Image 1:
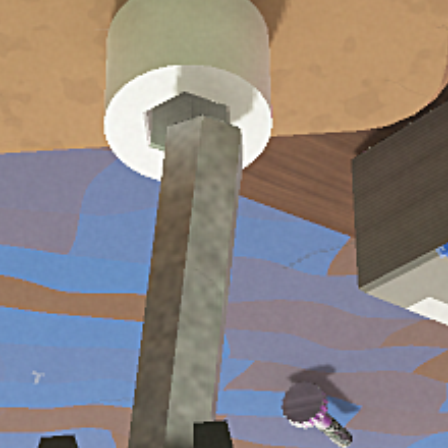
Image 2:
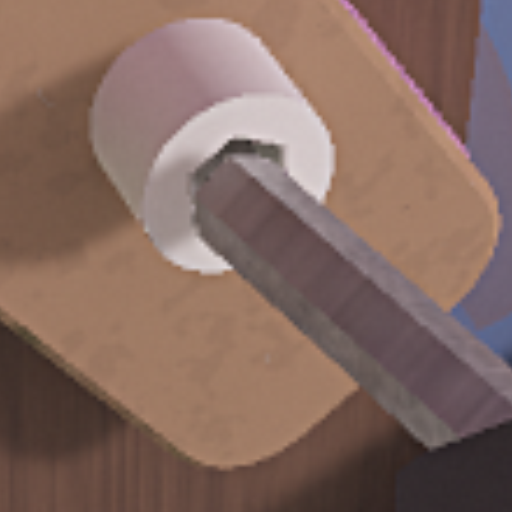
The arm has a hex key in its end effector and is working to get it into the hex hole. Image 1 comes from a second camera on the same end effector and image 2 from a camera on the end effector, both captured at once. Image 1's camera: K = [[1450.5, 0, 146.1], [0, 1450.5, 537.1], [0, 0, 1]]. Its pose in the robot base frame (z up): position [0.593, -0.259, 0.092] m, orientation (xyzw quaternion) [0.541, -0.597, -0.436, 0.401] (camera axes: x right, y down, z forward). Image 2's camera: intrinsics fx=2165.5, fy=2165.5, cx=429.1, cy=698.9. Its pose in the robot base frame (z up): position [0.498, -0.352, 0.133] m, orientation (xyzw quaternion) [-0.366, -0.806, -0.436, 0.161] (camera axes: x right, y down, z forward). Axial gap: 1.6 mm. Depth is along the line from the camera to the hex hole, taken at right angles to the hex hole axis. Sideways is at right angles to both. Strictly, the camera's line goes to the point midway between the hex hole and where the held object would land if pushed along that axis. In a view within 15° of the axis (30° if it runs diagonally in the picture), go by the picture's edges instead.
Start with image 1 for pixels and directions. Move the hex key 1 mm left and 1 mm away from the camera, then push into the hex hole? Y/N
No. Swing the hex key's rear end 6 degrees right and 10 degrees toward the camera, pivoting on its tip. Then make that move, and push it straight in.
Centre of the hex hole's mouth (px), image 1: (187, 127)
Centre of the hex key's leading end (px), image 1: (206, 135)
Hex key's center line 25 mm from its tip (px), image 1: (173, 423)
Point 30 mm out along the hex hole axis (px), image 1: (188, 443)
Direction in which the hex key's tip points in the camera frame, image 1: [0.11, -0.95, 0.29]
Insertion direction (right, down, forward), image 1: [0.01, -0.89, 0.46]
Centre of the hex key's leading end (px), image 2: (229, 194)
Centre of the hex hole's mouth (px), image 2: (239, 185)
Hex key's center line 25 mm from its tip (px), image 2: (473, 411)
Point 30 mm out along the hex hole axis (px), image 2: (449, 481)
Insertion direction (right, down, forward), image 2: [-0.45, -0.70, 0.55]
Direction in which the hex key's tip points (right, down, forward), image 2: [-0.62, -0.63, 0.47]
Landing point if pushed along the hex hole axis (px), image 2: (219, 179)
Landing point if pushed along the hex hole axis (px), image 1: (206, 120)
